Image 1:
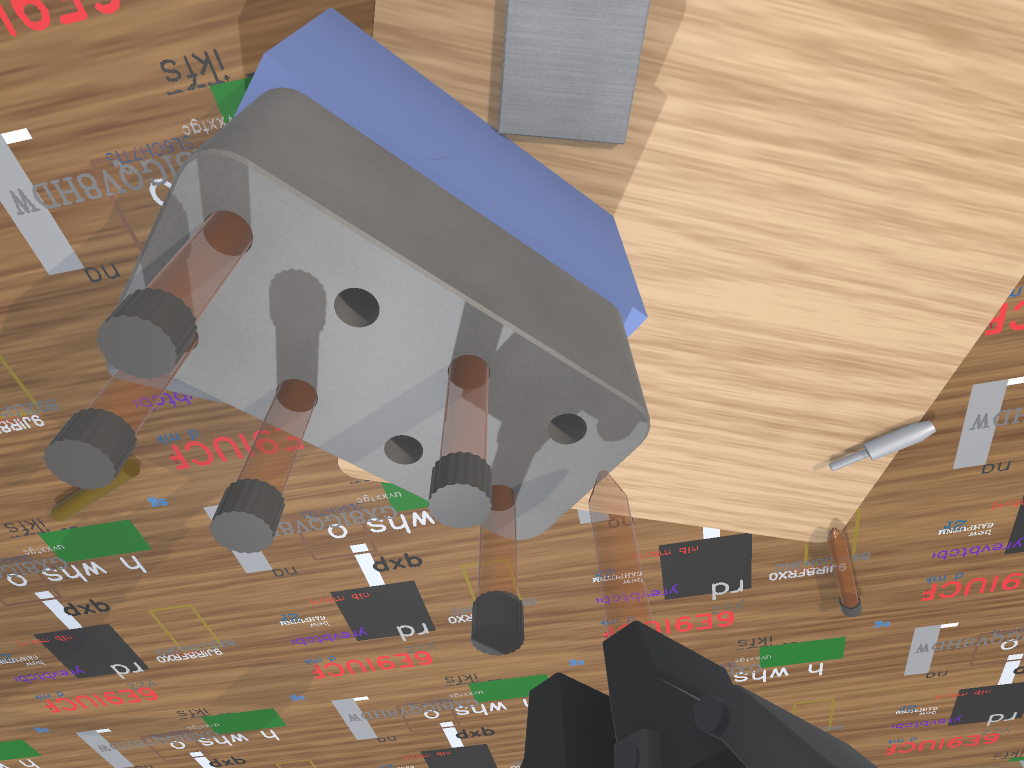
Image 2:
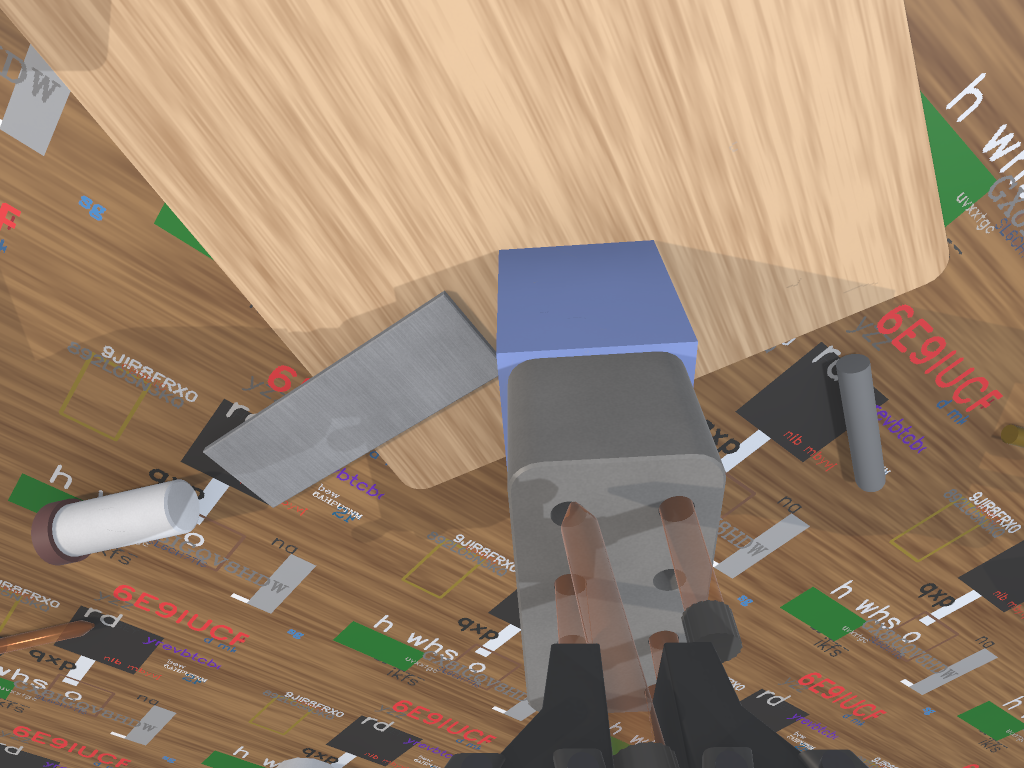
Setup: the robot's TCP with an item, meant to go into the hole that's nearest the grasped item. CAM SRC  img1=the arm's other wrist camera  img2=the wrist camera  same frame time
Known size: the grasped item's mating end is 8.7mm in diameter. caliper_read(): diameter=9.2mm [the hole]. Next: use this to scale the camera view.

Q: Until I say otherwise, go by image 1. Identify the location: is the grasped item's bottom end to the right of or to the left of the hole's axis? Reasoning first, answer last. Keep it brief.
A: Tip at x=603, y=473, hole at x=567, y=429
Gap along the axis ≈ 7.4 mm
Pushed straight in, it lands at x=599, y=451
Its miss has a component of 28.5 px to the right
Scale that way ≈ 4.26 px/mm
Offset = 28.5 / 4.26 = 6.7 mm
Final answer: Right
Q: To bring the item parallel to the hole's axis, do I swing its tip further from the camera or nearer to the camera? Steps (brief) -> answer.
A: If it were straight, the item would be seen about 44° from end-on
It's seen about 52° from end-on
Its rear end leans 52 - 44 = 8° further from the camera, so its tip points nearer to the camera
Final answer: Further
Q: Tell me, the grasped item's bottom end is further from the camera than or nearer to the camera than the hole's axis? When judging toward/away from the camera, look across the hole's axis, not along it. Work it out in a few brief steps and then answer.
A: Image 1: tip at x=603, y=473, hole at x=567, y=429
Image 2: tip at x=573, y=505, hole at x=568, y=514
Let g be the gap along the axis, d the offset away from image 1's camera, and s the offset to the right in image 1
s ≈ 6.7 mm
In image 1 it looks 11.0 mm out along the axis: 0.64 g + 0.77 d - 0.02 s = 11.0
In image 2 it looks -2.1 mm out along the axis: 0.72 g - 0.48 d - 0.51 s = -2.1
Solving: g = 7.4 mm, d = 8.3 mm
Final answer: Further
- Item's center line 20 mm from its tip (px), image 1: x=616, y=548
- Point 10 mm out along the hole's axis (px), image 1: x=570, y=458
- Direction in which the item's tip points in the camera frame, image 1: [-0.04, -0.69, 0.73]
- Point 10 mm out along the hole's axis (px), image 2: x=571, y=544
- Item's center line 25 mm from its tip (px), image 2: x=594, y=581
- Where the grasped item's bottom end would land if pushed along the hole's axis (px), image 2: x=571, y=483
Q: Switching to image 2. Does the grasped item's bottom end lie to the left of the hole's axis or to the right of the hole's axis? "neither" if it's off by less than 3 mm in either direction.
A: neither
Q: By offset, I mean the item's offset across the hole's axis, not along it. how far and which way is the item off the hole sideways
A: 1.6 mm right
